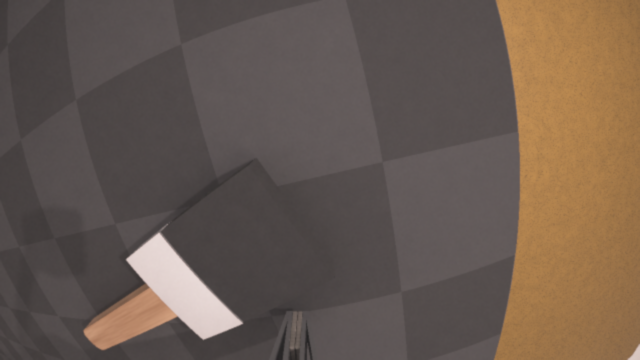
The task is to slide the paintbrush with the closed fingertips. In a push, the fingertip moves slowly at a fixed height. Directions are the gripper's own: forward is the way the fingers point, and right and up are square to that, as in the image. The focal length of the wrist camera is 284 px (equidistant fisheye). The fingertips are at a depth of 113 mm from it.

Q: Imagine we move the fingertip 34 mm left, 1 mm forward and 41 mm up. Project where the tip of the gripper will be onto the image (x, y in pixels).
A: (207, 240)

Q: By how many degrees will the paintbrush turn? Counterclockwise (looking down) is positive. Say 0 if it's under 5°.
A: 25

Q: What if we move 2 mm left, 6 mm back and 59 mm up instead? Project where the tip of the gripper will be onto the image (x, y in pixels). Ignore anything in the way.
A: (284, 205)
